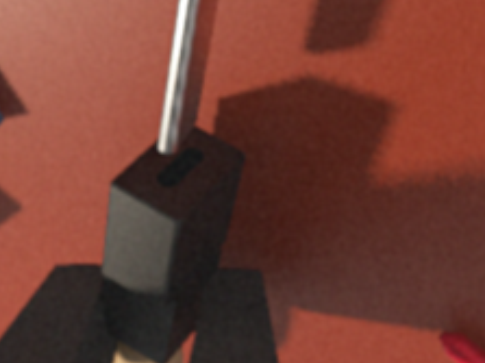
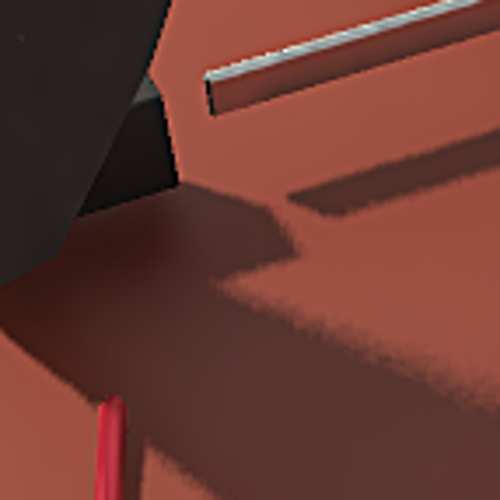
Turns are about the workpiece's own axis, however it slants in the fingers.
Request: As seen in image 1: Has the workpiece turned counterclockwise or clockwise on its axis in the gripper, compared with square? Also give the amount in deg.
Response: 26 degrees clockwise
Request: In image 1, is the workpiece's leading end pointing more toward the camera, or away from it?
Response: Toward
